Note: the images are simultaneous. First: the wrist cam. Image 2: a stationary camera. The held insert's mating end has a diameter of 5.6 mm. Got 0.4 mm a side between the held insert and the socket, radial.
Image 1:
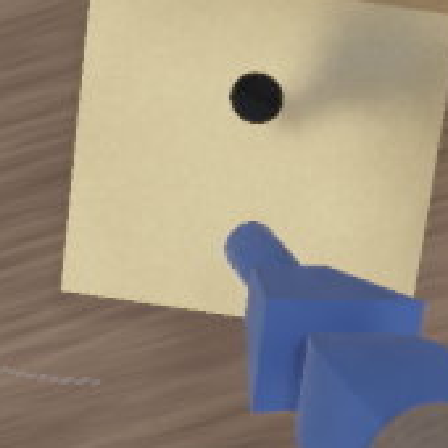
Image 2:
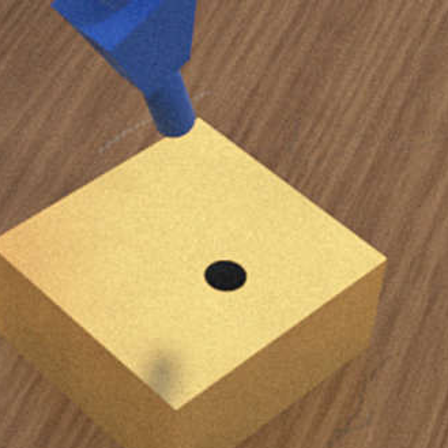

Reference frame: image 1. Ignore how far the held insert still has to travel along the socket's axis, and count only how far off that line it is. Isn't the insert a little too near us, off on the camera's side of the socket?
No

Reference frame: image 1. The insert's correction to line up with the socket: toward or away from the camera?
Toward

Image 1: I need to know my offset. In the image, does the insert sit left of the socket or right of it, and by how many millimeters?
Right of it, 4.2 mm

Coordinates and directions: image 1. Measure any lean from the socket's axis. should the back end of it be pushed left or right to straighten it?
left

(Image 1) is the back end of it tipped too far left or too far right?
right
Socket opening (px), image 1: (256, 98)
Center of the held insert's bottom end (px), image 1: (249, 246)
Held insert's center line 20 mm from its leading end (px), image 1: (306, 316)
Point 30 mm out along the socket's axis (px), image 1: (228, 175)
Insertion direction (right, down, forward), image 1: [0.01, -0.29, 0.96]
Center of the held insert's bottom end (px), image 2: (175, 121)
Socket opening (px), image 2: (225, 275)
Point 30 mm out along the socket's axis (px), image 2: (237, 120)
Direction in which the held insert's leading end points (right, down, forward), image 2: [0.18, 0.40, 0.90]
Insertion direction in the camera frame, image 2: [-0.04, 0.65, 0.76]
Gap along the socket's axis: 25.5 mm
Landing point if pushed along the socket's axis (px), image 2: (171, 251)
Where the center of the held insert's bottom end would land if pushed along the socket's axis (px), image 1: (270, 172)

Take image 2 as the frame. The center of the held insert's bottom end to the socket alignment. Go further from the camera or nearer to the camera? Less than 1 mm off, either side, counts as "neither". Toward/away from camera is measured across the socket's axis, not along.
Nearer

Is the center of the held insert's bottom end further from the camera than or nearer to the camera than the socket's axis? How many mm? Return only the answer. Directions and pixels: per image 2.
4.2 mm further

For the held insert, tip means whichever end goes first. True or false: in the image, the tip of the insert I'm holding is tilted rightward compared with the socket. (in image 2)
True
